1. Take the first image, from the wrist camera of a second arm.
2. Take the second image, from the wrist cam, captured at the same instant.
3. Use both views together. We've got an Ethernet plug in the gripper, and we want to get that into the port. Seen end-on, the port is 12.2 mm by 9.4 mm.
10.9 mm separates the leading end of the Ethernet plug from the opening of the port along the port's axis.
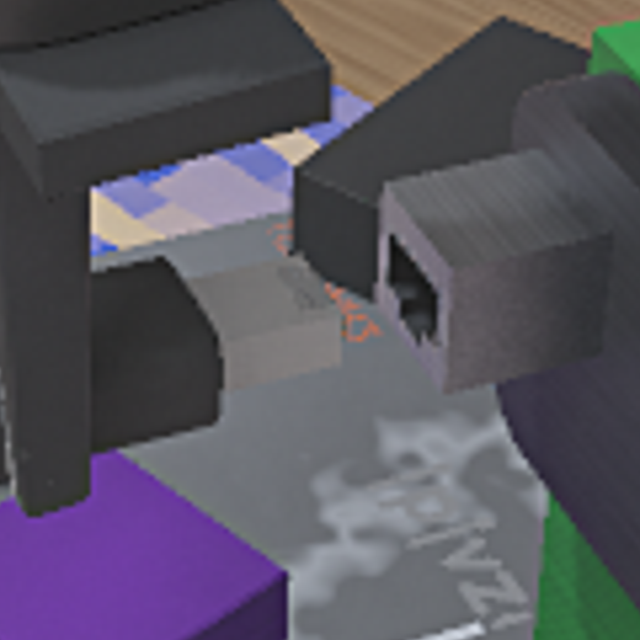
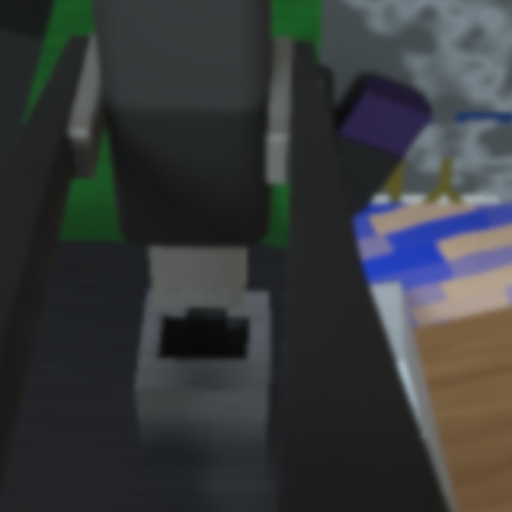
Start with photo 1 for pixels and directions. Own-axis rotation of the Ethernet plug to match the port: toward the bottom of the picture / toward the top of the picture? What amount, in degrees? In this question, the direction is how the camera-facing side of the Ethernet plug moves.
0°
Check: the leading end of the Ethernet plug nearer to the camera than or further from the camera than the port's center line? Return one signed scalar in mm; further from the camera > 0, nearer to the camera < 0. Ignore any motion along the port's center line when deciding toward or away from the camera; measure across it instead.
-0.2
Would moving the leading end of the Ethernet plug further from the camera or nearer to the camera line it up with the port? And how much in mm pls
0.2 mm further
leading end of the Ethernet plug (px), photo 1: [321, 308]
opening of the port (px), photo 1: [412, 288]
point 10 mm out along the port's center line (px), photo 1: [329, 308]
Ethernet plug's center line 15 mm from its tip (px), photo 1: [191, 338]
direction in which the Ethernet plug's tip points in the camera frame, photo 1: [0.91, -0.16, 0.38]
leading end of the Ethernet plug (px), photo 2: [201, 288]
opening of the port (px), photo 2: [204, 338]
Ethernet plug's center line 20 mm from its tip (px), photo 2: [194, 183]
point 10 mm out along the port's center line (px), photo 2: [201, 291]
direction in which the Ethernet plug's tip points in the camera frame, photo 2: [-0.02, 0.75, 0.66]
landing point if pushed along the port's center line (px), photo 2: [204, 339]
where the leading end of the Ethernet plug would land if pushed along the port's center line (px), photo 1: [413, 286]
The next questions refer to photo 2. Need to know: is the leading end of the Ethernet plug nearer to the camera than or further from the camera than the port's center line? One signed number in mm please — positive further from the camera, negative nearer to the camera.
-0.3
